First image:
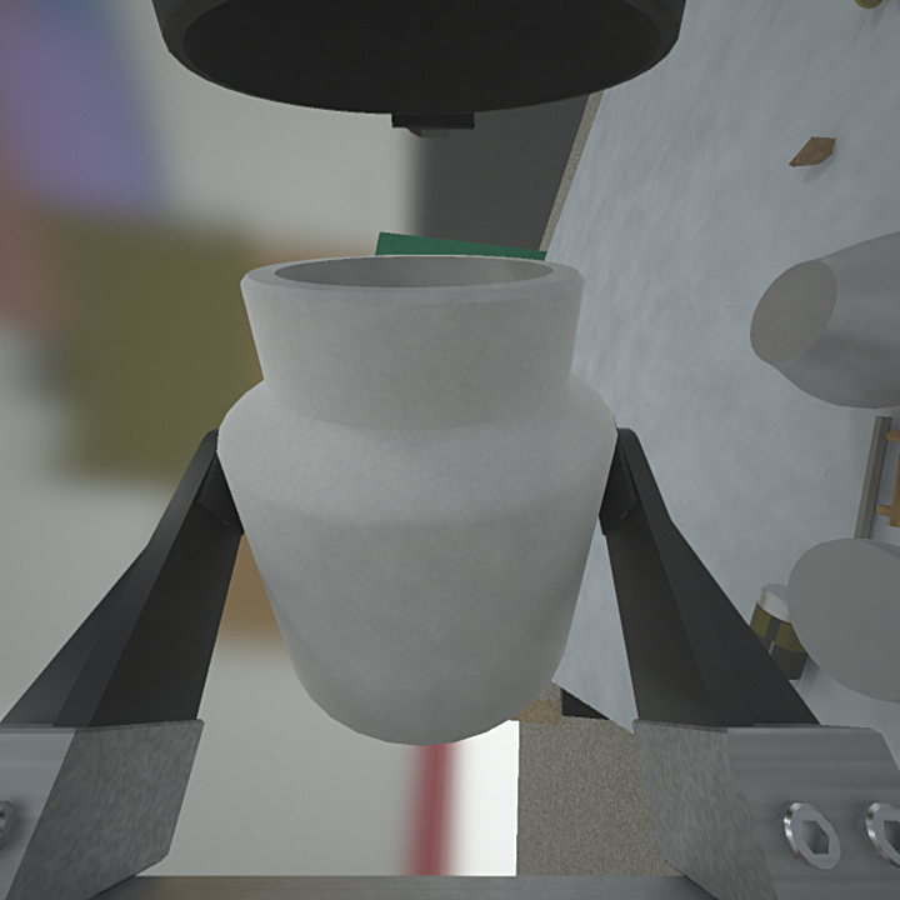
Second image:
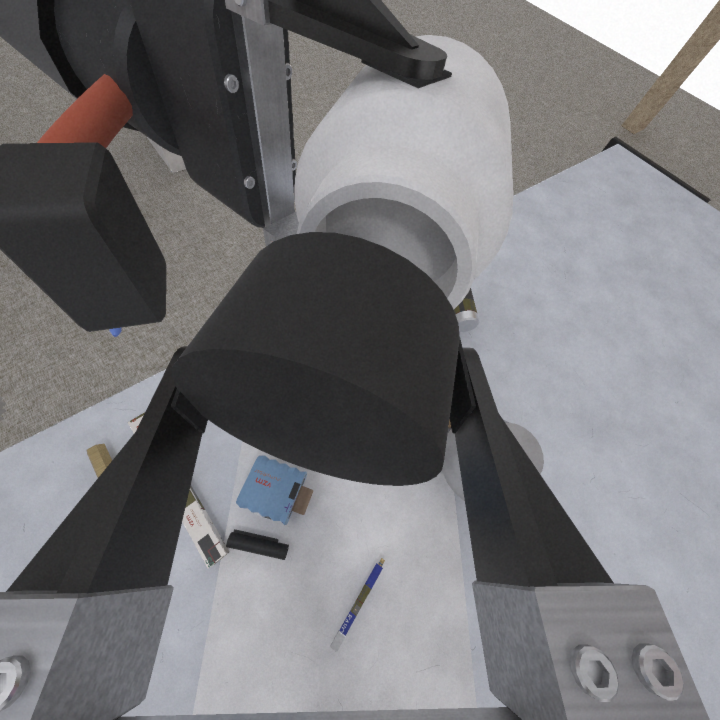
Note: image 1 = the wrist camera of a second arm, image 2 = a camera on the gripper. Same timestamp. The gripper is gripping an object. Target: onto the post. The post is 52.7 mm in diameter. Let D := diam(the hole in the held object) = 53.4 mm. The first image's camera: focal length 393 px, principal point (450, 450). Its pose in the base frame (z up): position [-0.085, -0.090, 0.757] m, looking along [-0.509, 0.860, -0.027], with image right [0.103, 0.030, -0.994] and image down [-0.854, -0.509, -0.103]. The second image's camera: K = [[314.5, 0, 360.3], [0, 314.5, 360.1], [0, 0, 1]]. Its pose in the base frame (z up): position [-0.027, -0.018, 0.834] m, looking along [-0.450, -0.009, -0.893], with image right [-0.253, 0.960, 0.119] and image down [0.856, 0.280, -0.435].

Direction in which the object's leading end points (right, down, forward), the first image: [0.02, 0.84, 0.54]
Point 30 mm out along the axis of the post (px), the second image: (355, 352)
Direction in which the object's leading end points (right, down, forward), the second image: [0.27, -0.79, 0.55]
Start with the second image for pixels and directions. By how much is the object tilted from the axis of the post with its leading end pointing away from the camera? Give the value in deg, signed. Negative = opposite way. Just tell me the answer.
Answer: +1
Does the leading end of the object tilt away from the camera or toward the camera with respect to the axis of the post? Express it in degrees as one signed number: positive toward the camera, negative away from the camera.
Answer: -1
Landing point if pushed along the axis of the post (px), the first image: (431, 269)
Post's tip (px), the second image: (380, 271)
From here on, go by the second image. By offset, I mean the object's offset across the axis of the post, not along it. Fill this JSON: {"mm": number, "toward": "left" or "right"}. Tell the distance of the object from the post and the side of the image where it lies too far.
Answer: {"mm": 3.5, "toward": "left"}
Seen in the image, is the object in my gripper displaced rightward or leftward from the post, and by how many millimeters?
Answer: Leftward, 3.5 mm
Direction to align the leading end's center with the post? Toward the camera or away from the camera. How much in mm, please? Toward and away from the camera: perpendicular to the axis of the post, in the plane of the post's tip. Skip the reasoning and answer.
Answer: Toward, 2.9 mm
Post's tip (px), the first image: (417, 267)
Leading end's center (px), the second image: (347, 330)
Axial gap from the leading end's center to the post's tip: 22.3 mm
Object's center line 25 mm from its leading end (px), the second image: (314, 414)
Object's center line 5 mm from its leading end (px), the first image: (424, 17)
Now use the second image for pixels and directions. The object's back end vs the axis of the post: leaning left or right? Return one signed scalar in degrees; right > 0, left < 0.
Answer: -2
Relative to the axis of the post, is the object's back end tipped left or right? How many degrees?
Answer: Left, 2 deg
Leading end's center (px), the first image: (426, 74)
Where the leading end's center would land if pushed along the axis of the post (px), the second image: (367, 274)
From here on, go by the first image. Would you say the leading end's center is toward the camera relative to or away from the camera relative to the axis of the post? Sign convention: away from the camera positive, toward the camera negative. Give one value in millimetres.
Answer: -4.0
